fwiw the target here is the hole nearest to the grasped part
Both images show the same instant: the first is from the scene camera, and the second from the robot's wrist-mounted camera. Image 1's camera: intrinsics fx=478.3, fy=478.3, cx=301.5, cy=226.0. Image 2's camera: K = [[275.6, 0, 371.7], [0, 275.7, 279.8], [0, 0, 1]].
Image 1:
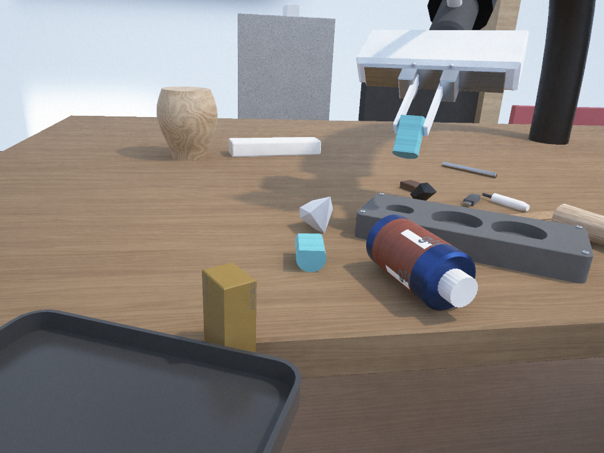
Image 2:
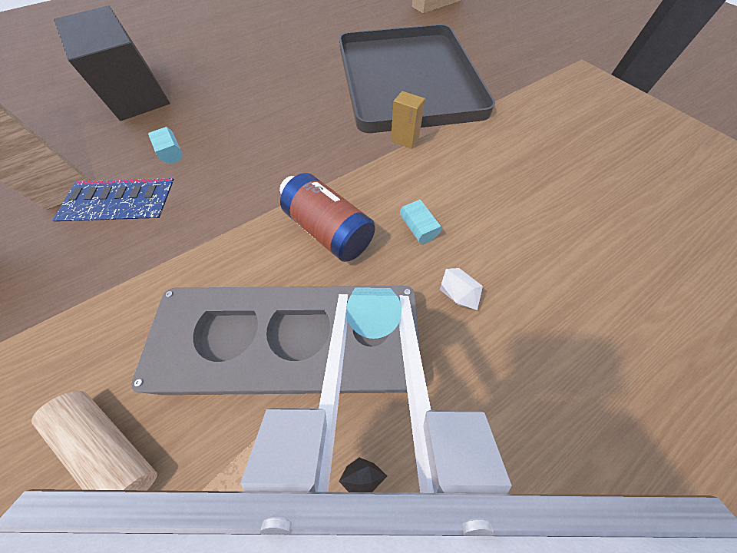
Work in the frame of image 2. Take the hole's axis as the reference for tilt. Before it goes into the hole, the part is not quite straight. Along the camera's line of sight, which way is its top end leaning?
Toward the camera

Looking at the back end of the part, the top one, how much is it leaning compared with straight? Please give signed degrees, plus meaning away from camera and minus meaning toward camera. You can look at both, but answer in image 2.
-30°

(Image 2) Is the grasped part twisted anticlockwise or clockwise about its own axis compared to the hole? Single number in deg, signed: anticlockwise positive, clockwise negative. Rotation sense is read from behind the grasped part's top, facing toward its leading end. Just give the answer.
-2

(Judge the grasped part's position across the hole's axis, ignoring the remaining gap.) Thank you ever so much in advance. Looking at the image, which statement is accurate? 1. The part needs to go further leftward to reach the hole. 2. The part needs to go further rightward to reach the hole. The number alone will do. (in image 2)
1

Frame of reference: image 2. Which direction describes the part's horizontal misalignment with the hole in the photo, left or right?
Right

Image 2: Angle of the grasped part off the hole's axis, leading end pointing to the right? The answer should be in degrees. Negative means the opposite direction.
0
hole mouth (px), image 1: (399, 209)
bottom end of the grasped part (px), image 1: (405, 154)
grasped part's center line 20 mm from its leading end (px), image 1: (410, 132)
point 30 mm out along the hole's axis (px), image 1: (403, 175)
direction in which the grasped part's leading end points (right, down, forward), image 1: [-0.24, 0.96, -0.12]
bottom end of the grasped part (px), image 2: (372, 300)
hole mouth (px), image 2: (371, 328)
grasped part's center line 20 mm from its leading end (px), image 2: (373, 306)
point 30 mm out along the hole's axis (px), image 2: (370, 312)
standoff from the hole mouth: 48.4 mm
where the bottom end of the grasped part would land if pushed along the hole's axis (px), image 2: (372, 327)
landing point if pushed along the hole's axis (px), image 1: (398, 209)
